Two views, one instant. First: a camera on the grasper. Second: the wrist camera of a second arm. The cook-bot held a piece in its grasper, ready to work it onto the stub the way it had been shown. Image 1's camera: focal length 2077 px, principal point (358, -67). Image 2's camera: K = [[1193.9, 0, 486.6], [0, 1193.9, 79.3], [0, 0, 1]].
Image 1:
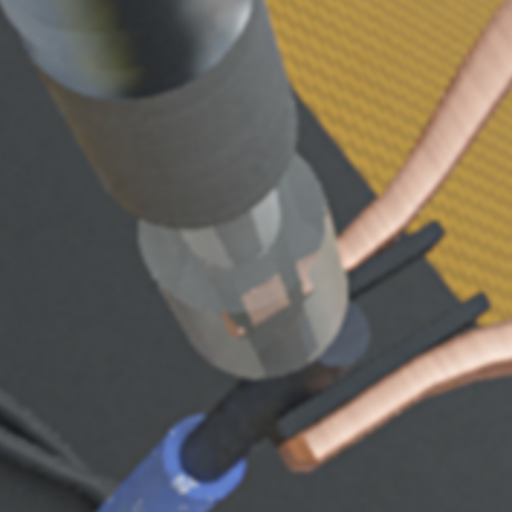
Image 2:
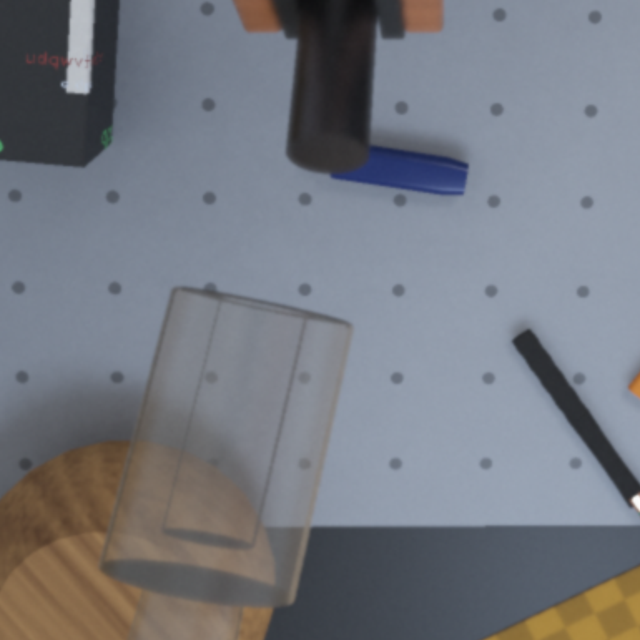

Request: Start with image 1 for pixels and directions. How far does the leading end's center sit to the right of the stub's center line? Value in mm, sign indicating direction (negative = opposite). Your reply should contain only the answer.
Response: -10.8

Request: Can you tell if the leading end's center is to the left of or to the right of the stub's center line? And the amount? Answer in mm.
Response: 10.8 mm left

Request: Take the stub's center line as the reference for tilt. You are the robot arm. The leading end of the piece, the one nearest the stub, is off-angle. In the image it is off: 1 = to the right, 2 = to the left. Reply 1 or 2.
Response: 1

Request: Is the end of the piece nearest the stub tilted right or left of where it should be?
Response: right
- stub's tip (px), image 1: (335, 331)
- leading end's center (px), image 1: (263, 294)
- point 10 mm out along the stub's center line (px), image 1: (360, 307)
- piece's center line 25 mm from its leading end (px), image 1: (231, 219)
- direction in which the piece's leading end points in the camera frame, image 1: [0.08, 0.43, 0.90]
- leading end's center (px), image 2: (264, 306)
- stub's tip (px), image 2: (327, 154)
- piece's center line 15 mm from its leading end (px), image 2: (224, 469)
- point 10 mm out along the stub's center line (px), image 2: (319, 253)
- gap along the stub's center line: 11.4 mm
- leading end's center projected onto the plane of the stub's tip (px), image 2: (275, 197)
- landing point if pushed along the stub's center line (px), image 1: (238, 323)

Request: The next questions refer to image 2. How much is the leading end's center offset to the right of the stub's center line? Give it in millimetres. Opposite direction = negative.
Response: -4.5

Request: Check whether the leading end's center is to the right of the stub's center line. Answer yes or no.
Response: no

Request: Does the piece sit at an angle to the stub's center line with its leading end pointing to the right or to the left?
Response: right

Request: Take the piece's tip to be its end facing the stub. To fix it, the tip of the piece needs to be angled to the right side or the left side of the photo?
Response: It needs to be angled to the left side.
